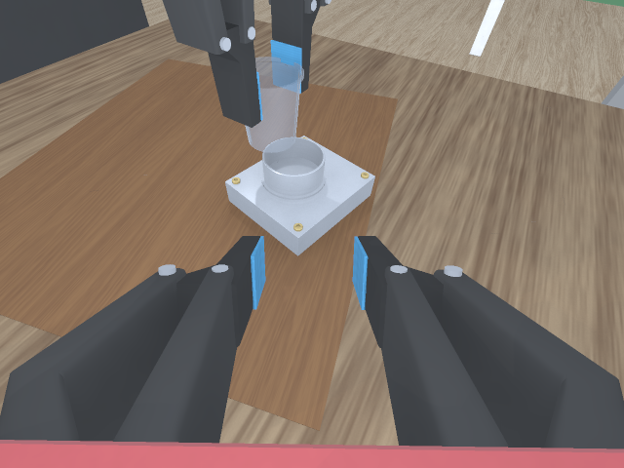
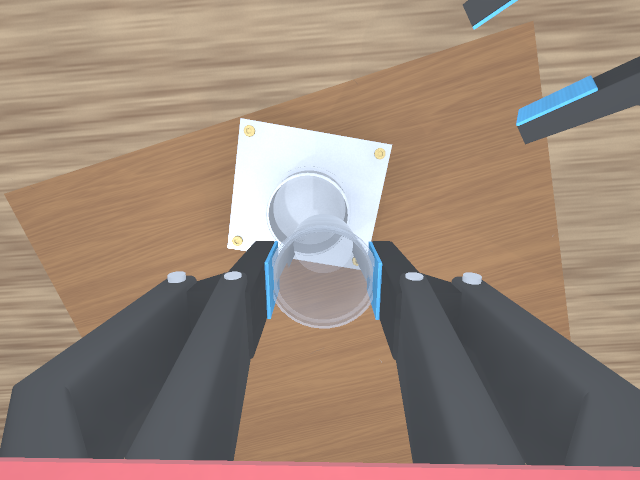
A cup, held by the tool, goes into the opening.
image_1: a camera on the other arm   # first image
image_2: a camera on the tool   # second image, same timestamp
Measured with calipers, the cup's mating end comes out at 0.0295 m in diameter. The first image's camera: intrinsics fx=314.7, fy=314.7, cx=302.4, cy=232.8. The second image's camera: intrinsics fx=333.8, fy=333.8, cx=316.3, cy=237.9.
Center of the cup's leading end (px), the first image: (272, 138)
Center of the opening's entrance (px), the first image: (293, 155)
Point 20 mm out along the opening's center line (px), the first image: (293, 128)
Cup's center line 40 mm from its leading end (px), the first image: (267, 73)
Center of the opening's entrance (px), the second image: (308, 215)
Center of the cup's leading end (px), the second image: (323, 244)
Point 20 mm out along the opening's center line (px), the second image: (306, 224)
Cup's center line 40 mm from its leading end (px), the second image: (323, 278)
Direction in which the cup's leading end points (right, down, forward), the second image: [0.02, -0.28, 0.96]
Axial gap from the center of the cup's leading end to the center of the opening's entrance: 11.9 mm
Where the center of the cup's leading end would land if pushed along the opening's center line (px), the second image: (323, 238)
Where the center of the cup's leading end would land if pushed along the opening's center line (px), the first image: (273, 154)
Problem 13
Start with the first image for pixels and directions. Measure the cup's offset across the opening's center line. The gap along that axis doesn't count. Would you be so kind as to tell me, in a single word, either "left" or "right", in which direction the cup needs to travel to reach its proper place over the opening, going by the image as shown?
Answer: right
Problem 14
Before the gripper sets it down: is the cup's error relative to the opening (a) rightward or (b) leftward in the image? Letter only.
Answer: b
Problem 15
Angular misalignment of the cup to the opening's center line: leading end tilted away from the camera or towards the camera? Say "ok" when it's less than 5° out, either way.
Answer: ok
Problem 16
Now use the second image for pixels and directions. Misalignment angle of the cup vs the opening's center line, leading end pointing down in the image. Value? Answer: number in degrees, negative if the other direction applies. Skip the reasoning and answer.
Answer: -0.9
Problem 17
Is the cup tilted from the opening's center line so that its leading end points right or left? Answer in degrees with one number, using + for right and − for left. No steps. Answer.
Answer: 0.3
